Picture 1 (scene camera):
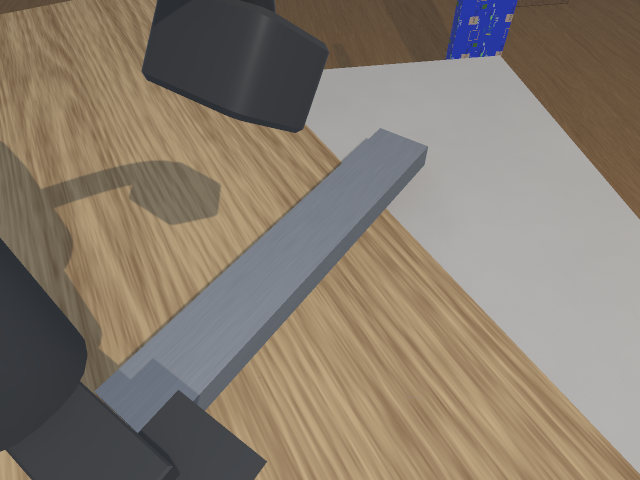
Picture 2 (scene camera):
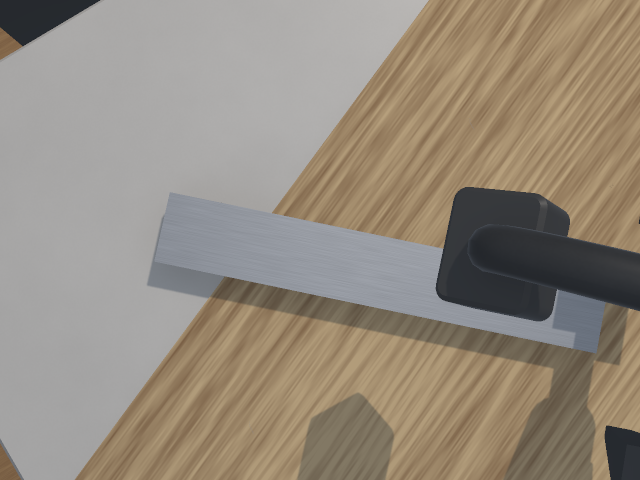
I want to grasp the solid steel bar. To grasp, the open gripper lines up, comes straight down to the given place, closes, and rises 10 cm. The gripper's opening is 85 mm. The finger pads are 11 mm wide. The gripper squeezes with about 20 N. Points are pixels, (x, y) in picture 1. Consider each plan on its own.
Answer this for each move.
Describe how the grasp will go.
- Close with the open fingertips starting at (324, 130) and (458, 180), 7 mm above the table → It swings in the fingers, since they grip too far from its center of mass.
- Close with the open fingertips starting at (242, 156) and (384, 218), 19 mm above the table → The fingers miss it, and close on air.
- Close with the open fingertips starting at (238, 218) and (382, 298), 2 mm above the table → It's held firmly, and lifts cleanly.
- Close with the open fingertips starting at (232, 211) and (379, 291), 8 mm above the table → It's held firmly, and lifts cleanly.
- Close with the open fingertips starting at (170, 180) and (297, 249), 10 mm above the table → A finger hits the solid steel bar on the way in.
